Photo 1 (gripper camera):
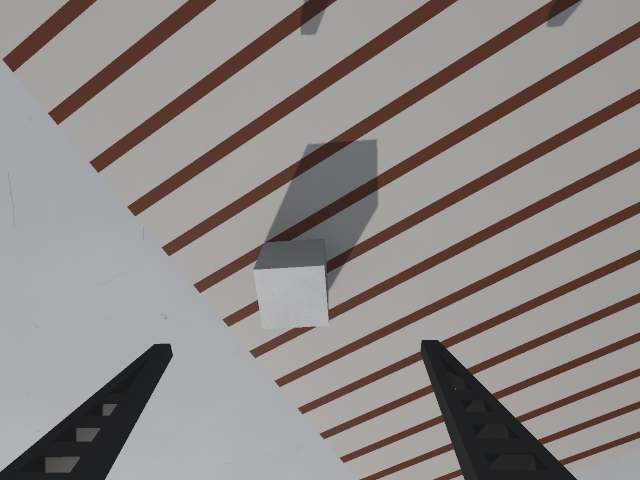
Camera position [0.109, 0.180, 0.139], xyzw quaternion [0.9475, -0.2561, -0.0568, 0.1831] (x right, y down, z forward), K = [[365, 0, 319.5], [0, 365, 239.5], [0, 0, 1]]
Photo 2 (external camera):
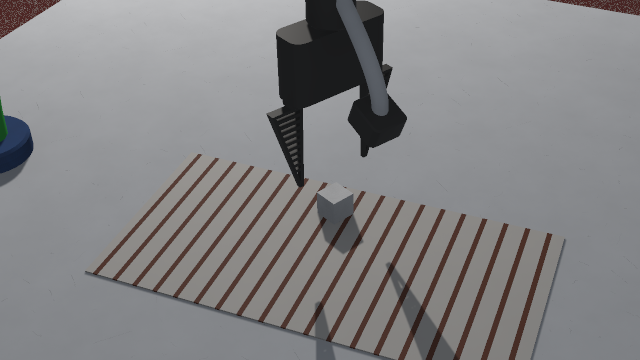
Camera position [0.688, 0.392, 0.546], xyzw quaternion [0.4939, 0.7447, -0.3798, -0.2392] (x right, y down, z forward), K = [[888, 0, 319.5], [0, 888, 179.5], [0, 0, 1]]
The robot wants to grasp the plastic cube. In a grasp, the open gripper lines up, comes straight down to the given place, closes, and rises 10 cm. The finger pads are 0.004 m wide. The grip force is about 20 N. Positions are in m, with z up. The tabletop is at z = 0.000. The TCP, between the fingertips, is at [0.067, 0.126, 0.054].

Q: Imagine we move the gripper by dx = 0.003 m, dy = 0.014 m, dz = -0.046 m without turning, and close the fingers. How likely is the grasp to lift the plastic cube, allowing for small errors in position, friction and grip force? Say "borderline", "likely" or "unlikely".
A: unlikely

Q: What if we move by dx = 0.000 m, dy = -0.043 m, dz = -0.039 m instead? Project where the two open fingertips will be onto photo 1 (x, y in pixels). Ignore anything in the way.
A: [272, 362] and [441, 360]

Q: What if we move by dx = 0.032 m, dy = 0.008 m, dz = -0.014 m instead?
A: [257, 256] and [498, 251]
